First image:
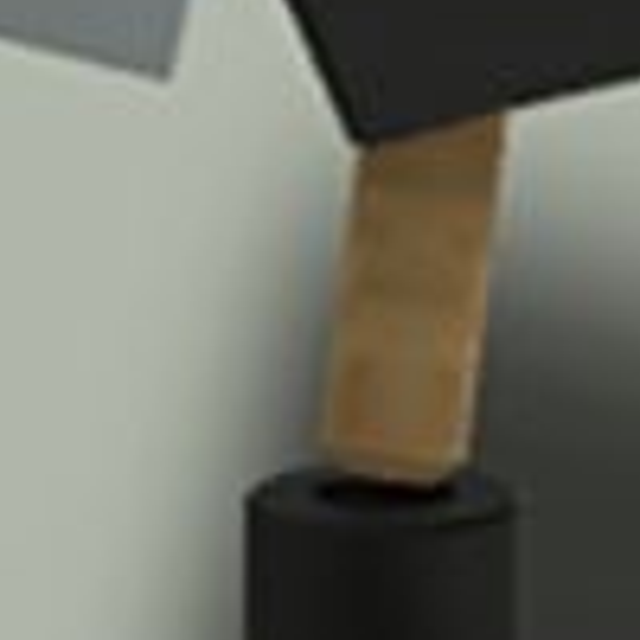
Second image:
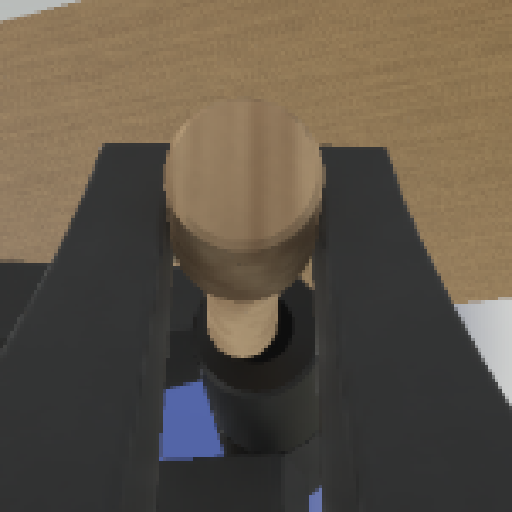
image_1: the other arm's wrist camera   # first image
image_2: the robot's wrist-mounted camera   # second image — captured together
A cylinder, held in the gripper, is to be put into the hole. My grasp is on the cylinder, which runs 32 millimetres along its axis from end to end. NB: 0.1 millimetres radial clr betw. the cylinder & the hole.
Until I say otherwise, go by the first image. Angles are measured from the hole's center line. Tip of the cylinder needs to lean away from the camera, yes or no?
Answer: Yes
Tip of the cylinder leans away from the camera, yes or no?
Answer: No
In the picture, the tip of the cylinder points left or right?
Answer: left
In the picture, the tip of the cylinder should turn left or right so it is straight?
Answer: right
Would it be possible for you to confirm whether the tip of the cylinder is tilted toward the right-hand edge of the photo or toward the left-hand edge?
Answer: It is tilted toward the left-hand edge.
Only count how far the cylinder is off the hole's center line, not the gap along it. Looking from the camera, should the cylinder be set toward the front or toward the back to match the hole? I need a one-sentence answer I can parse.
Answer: It should be set toward the back.
